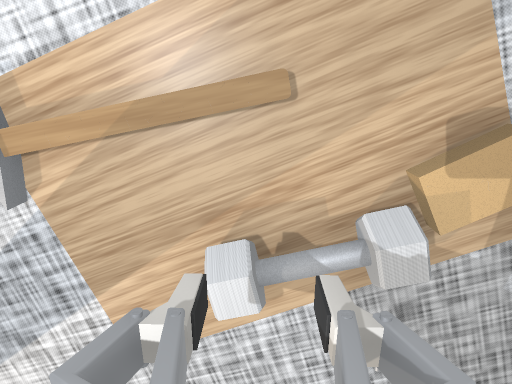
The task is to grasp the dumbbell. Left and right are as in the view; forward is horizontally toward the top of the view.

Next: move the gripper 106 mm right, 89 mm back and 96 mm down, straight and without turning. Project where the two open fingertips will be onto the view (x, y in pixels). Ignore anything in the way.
[353, 313] and [415, 314]

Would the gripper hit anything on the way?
No

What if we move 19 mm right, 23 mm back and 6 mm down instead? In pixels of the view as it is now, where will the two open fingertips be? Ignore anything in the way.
[247, 320] and [346, 321]

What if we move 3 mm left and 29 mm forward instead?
[197, 237] and [311, 239]

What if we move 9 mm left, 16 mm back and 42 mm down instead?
[204, 272] and [287, 273]

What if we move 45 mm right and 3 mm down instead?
[296, 287] and [402, 288]
